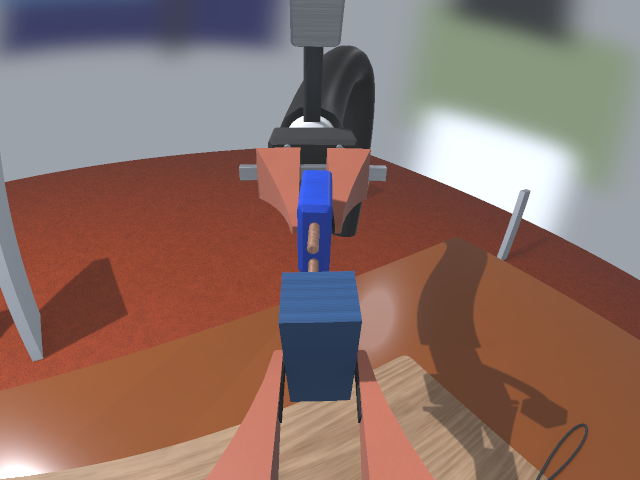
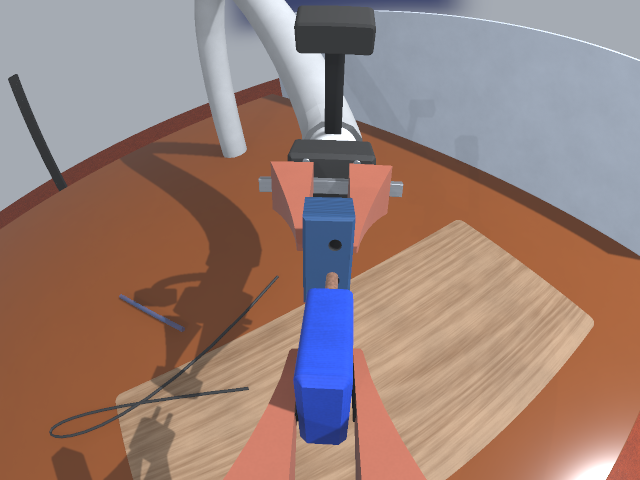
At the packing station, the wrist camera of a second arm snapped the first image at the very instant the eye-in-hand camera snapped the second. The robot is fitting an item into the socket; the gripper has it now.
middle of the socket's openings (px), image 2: (334, 263)
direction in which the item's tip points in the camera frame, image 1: [-0.02, 0.60, -0.80]
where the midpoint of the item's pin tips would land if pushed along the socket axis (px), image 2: (331, 261)
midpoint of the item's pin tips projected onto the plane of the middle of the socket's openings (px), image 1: (313, 314)

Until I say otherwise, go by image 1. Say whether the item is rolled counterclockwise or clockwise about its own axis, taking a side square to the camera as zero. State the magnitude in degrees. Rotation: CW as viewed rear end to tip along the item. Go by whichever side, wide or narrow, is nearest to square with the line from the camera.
clockwise, 2 deg
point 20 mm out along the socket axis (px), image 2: (335, 293)
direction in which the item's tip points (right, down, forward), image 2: [0.07, -0.52, 0.85]
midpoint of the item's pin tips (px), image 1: (312, 269)

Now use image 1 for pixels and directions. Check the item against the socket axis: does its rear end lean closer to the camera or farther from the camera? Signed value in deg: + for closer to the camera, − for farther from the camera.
-1

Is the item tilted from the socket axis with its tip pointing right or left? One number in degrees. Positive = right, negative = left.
-3

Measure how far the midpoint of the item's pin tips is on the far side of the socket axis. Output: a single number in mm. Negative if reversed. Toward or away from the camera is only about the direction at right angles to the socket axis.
-1.3

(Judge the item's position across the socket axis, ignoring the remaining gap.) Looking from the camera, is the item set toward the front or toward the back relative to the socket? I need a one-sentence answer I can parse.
It is set toward the front.
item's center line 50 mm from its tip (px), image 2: (323, 411)

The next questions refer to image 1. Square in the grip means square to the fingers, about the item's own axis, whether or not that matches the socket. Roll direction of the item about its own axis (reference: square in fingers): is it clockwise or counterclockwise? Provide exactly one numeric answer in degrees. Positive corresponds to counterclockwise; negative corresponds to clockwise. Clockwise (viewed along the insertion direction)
0
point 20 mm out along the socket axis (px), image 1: (309, 277)
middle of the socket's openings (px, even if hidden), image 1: (309, 316)
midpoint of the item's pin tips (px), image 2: (331, 295)

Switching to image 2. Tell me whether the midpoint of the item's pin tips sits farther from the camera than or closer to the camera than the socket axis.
closer
